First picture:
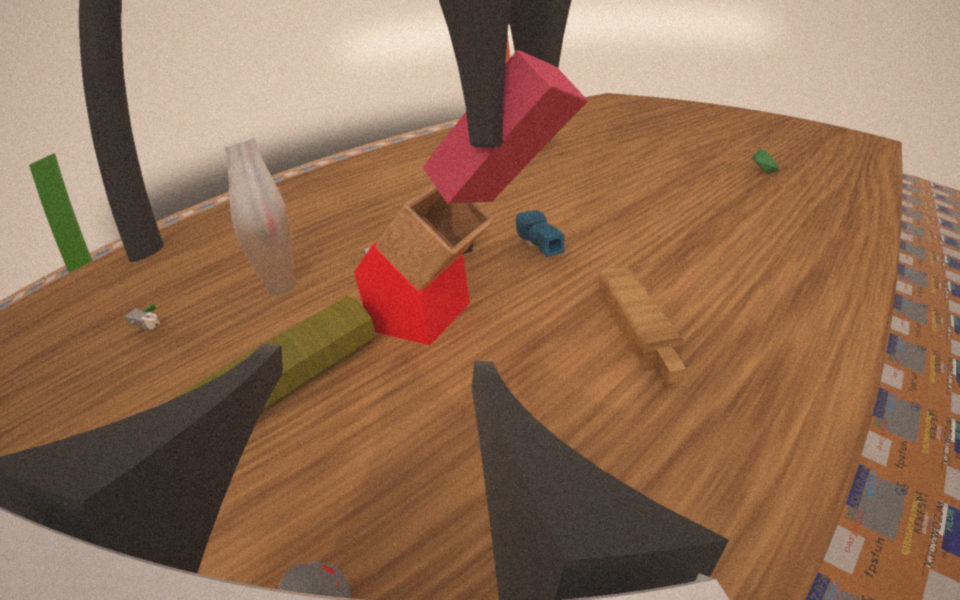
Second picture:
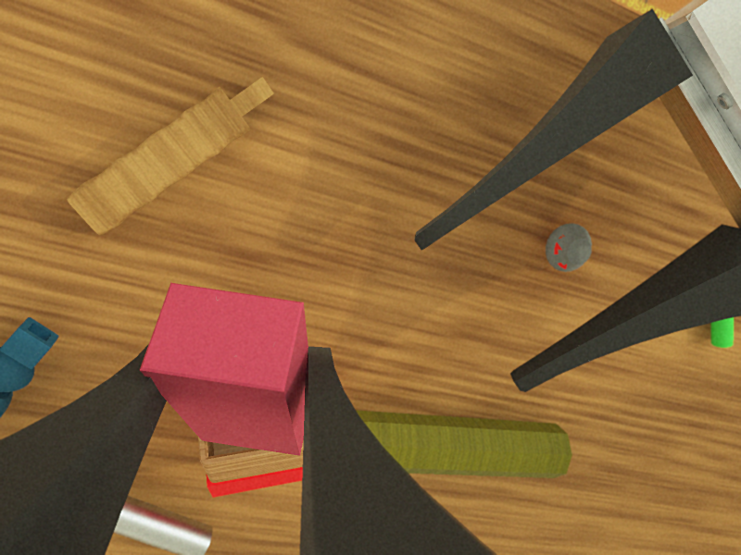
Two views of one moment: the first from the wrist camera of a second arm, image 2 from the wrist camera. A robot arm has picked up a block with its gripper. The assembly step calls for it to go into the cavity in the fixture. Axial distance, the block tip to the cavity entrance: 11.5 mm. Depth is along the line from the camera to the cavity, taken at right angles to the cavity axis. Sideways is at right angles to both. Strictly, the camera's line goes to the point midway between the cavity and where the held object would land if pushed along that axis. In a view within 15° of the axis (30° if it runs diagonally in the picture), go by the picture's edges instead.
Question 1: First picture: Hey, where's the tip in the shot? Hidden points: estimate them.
[457, 185]
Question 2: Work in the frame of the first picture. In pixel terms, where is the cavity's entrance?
[452, 212]
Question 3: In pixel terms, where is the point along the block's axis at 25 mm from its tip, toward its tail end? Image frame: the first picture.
[495, 141]
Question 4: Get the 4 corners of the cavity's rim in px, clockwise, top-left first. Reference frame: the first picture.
[411, 206], [451, 181], [488, 218], [452, 248]
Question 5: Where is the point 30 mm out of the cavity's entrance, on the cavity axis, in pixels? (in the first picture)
[493, 164]
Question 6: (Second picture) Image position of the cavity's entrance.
[258, 409]
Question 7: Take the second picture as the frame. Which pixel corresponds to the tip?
[259, 414]
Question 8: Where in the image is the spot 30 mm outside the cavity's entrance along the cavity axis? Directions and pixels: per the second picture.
[255, 375]
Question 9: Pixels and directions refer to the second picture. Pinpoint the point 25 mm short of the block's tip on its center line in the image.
[247, 387]
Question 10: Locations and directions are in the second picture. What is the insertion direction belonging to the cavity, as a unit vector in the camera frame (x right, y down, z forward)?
[-0.15, 0.50, 0.85]
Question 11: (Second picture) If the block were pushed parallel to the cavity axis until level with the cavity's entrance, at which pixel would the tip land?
[259, 425]
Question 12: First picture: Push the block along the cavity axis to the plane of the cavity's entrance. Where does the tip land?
[443, 203]
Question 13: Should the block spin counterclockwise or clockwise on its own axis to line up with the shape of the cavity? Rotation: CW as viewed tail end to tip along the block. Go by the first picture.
Counterclockwise
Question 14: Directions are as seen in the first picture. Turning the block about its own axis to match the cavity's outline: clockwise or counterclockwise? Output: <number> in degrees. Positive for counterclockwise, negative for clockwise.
20
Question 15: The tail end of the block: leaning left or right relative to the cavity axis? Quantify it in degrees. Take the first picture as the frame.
1° right
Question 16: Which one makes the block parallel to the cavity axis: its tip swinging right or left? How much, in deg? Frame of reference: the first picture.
1° right
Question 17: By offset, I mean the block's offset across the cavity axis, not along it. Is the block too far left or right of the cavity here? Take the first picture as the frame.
left
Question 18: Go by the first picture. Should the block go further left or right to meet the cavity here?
right
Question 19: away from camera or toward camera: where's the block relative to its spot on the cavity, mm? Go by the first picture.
away from camera, 1.0 mm
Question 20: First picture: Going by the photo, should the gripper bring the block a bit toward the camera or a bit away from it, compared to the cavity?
A bit toward the camera, 1.0 mm.
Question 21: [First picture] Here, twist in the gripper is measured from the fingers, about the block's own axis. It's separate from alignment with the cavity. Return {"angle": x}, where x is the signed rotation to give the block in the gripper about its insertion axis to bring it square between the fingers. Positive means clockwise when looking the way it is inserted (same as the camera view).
{"angle": -8}
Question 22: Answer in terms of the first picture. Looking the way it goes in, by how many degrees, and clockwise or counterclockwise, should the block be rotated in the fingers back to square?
It should be rotated 8° counterclockwise back to square.
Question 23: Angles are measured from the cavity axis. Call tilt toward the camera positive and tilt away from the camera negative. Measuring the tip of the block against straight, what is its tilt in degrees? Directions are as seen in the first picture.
+5°
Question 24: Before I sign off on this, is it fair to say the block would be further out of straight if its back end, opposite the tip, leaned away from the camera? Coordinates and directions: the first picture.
Yes
